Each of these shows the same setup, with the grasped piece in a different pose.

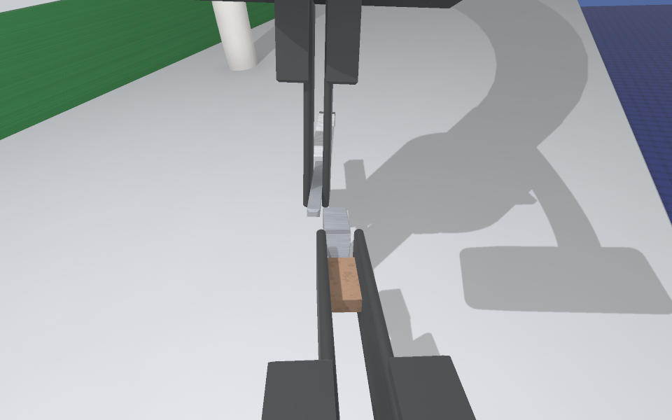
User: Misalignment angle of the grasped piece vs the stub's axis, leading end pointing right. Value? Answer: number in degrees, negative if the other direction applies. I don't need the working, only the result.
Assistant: -5

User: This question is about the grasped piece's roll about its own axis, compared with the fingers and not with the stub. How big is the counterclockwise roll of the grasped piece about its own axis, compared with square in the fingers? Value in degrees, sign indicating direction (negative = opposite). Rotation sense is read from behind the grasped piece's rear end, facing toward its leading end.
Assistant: 0

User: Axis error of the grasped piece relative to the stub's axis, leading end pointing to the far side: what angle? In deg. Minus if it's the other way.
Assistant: 3

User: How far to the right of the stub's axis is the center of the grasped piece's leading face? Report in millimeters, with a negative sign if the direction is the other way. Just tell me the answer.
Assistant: 9.3

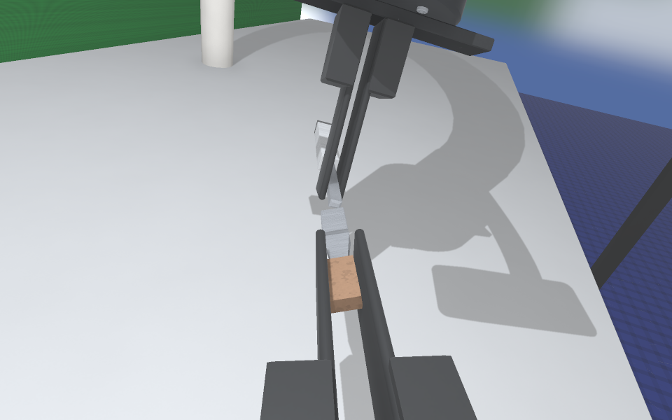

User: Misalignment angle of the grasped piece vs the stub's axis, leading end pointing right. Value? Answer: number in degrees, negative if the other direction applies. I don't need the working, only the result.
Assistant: 0

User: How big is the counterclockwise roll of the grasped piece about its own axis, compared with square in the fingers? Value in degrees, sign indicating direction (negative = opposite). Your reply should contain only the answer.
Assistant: 9

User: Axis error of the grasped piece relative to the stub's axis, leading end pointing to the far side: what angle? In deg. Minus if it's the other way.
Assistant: 0

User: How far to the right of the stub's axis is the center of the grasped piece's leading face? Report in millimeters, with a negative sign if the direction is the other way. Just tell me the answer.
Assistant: -1.8

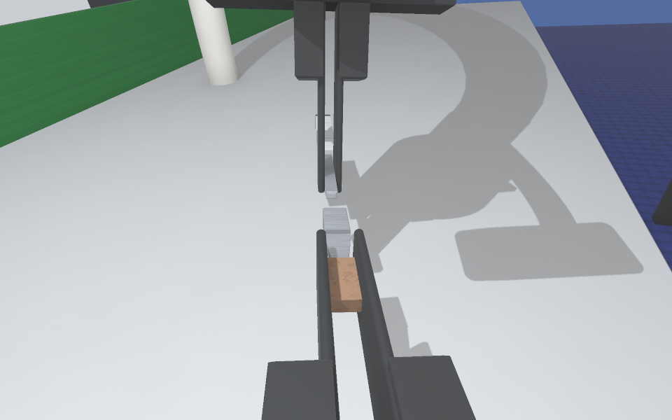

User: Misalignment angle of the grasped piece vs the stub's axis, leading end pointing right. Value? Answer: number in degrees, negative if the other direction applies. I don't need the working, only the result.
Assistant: 0

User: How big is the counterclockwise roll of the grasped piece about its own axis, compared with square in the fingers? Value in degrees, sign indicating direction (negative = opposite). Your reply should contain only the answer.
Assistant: 0

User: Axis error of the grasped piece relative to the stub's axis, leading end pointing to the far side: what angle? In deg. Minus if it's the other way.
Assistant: 0

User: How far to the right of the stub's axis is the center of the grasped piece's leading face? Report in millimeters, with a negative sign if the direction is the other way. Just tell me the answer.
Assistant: 0.0

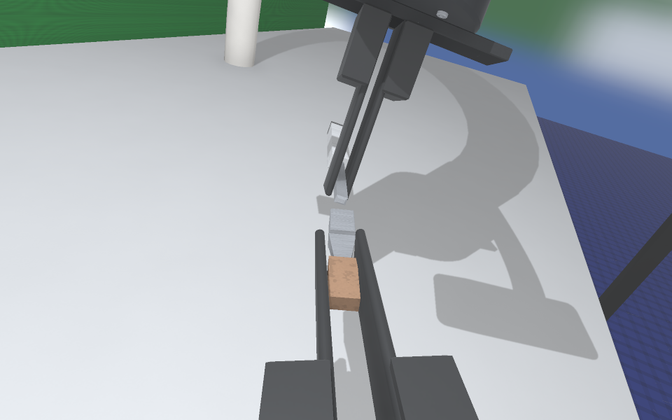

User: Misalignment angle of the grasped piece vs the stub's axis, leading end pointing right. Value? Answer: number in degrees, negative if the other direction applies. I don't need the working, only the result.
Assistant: 1

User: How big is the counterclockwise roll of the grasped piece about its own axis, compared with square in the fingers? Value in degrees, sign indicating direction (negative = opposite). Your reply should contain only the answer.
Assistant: -4

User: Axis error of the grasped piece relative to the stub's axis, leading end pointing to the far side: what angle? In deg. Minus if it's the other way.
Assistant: 0

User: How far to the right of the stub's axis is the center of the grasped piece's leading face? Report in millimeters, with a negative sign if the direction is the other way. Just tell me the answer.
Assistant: -0.4

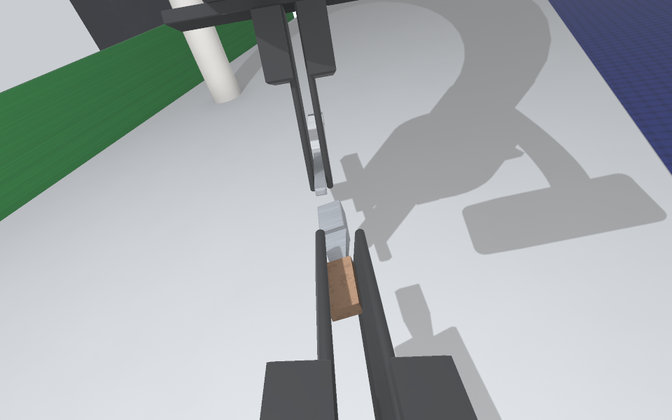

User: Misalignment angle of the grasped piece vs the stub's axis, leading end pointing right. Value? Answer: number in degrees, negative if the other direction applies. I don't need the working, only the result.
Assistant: -1

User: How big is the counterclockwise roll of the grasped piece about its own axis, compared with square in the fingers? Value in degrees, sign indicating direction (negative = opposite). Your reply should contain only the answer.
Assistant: 20

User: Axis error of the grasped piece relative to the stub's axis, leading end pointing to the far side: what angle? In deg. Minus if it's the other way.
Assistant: -6

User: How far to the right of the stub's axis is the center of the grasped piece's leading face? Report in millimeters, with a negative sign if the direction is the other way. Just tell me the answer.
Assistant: 4.0

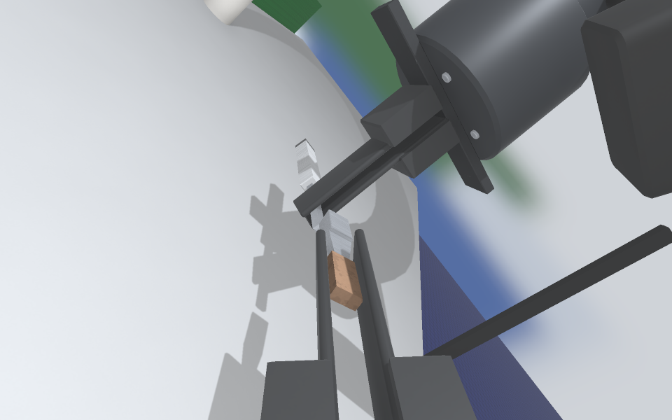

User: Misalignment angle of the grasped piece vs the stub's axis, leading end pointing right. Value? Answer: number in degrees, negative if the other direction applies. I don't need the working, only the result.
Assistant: 2

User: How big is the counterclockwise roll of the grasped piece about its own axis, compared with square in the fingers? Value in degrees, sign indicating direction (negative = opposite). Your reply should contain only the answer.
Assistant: -32

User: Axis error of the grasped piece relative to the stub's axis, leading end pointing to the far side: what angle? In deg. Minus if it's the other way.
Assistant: 4

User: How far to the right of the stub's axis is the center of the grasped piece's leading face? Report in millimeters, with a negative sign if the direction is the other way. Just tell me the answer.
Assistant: 7.0

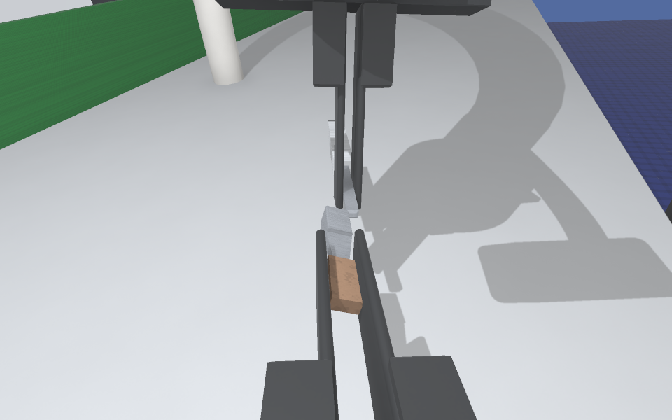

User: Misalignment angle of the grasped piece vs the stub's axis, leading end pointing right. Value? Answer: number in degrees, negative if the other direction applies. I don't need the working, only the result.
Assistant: 0

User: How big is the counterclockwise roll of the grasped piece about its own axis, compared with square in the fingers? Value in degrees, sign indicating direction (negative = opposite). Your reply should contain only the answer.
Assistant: -15

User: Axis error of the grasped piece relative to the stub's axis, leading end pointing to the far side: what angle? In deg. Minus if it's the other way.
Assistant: 1

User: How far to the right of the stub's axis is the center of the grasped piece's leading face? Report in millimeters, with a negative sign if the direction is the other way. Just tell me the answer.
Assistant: -7.9

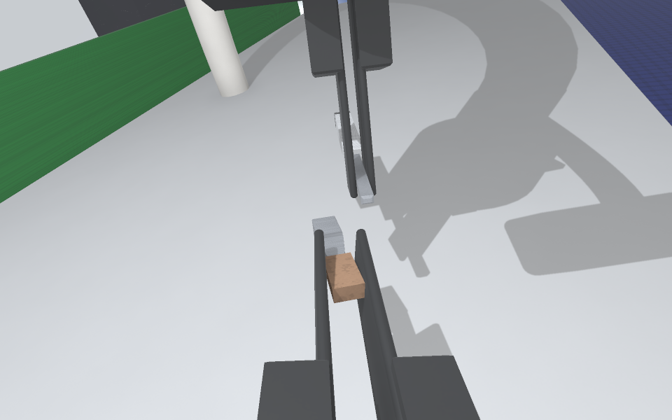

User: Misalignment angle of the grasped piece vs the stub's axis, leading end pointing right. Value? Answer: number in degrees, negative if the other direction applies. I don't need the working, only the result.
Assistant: -7

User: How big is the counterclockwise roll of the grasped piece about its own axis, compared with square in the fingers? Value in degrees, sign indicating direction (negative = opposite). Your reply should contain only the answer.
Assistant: 7

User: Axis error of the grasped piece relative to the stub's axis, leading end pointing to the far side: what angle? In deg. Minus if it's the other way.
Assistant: 9

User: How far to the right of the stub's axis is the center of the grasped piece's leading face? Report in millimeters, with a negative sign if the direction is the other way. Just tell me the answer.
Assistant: -20.6
